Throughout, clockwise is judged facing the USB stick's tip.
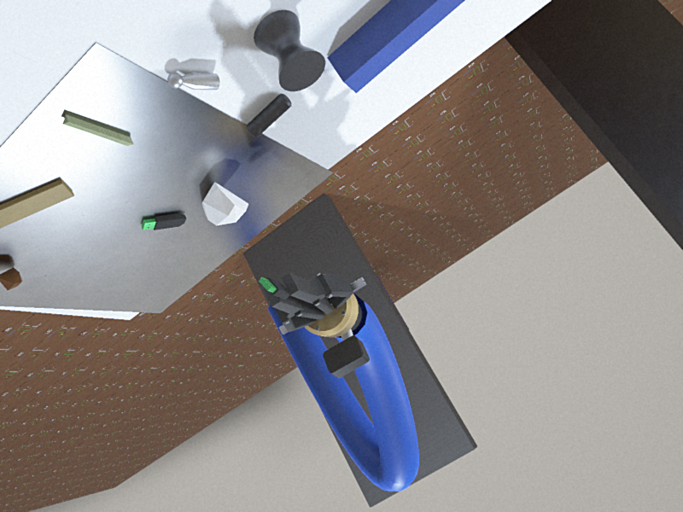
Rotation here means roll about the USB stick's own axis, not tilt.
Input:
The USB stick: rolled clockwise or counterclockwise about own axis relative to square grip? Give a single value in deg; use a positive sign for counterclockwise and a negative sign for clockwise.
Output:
16

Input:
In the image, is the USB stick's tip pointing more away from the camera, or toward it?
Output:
toward

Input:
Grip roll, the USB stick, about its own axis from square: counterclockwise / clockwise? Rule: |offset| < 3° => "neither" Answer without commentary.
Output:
counterclockwise
